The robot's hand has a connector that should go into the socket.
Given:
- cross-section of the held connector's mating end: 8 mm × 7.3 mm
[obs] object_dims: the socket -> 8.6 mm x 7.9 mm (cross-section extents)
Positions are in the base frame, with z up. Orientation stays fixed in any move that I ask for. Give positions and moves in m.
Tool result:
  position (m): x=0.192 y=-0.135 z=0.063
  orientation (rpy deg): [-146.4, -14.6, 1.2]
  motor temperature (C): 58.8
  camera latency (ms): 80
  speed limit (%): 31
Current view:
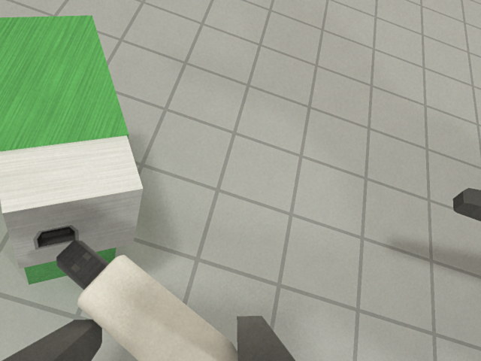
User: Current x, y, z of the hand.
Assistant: x=0.192 y=-0.135 z=0.063
